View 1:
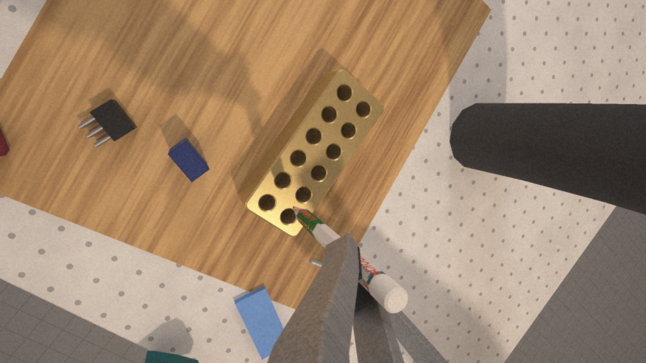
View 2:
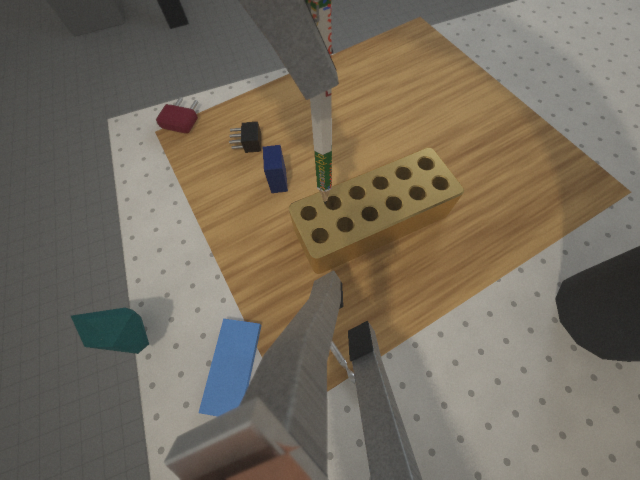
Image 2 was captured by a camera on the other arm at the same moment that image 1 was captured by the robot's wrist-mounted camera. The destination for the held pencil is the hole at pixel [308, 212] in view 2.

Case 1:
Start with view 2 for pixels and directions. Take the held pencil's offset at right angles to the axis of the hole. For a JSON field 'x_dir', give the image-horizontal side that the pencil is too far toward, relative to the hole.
right

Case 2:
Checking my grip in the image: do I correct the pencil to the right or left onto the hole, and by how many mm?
Left, 13 mm

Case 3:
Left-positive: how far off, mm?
-13 mm

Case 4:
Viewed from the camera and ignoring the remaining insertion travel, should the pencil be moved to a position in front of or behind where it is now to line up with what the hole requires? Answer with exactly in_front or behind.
behind

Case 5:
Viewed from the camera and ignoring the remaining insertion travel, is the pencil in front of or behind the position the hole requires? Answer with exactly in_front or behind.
in_front
